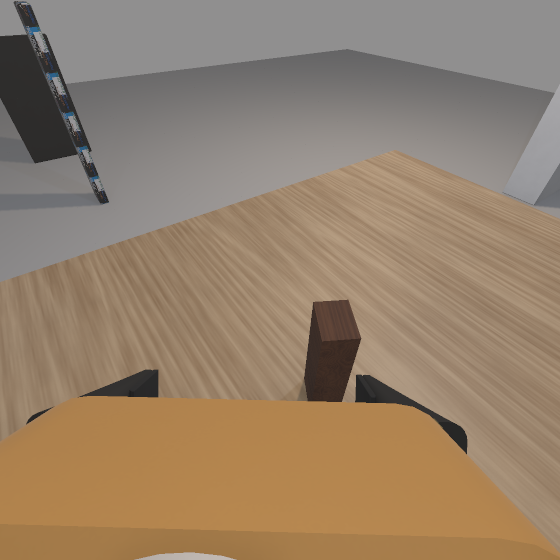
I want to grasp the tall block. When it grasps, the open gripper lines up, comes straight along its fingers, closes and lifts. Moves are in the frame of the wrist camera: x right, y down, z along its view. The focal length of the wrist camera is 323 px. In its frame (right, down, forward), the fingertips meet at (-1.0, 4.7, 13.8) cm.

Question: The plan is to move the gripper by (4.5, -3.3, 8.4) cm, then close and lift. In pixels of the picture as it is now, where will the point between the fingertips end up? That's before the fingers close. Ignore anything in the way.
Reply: (331, 299)

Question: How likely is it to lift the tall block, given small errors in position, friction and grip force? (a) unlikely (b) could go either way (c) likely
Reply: a

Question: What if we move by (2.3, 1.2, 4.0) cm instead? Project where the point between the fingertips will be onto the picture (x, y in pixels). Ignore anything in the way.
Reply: (304, 385)
